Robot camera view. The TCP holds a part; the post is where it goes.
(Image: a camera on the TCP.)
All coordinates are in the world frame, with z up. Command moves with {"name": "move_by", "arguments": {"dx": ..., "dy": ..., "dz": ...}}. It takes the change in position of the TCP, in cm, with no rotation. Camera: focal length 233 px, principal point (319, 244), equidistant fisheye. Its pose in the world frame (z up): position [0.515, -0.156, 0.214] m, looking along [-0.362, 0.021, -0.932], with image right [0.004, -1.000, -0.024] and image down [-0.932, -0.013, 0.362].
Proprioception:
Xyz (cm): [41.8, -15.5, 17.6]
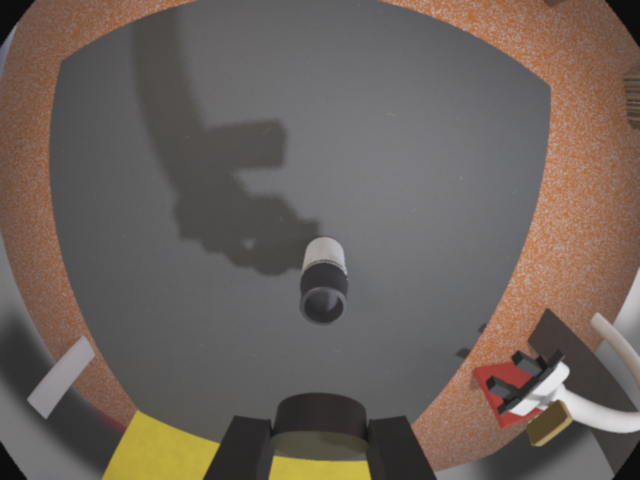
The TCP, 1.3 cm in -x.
{"name": "move_by", "arguments": {"dx": -1.3, "dy": 0.0, "dz": 0.0}}
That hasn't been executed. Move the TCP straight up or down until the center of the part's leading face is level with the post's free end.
{"name": "move_by", "arguments": {"dx": 0.0, "dy": 0.0, "dz": -7.5}}
